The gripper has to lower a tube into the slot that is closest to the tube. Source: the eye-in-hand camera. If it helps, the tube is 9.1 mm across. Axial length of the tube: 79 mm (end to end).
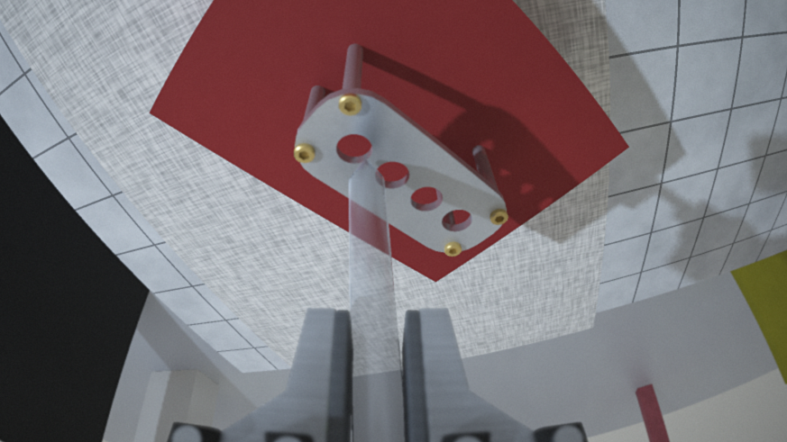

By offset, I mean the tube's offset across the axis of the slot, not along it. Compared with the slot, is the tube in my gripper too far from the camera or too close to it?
It's too far from the camera.
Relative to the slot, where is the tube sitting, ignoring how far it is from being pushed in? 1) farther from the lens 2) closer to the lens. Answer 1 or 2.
1
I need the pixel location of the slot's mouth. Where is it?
[354, 149]
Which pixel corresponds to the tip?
[365, 163]
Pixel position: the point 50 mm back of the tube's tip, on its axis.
[373, 322]
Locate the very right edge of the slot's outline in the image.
[372, 149]
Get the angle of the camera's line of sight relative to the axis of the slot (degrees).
35°
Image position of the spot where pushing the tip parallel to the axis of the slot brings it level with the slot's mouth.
[366, 157]
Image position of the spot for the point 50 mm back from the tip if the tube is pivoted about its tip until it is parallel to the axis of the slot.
[363, 322]
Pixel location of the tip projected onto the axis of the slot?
[353, 155]
